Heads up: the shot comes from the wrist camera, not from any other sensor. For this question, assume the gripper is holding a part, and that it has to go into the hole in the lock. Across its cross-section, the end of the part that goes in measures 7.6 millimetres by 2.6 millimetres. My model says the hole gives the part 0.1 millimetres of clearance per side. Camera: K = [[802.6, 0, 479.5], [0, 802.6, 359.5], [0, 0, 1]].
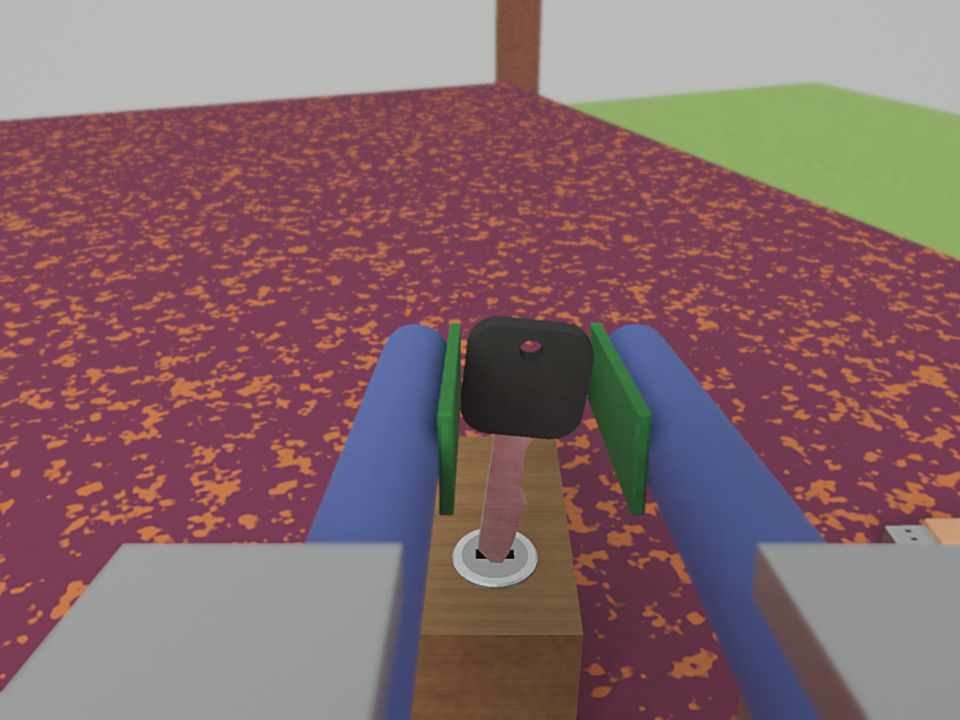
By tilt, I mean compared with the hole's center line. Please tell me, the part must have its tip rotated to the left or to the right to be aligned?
To the right.
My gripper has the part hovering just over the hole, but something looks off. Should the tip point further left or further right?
Further right.
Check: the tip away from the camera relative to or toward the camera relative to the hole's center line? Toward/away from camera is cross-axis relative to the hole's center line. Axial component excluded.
toward
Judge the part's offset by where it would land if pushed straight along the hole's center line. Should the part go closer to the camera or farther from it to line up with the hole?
Farther
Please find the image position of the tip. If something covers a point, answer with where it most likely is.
[496, 557]
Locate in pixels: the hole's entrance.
[494, 554]
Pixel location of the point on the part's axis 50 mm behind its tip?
[534, 324]
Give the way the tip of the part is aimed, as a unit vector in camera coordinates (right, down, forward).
[-0.11, 0.87, 0.48]
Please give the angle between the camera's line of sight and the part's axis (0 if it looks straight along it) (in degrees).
48°
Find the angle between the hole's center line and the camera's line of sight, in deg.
48°
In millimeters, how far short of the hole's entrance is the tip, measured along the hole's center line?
7.0 mm
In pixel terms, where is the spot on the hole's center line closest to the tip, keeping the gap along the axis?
[495, 527]
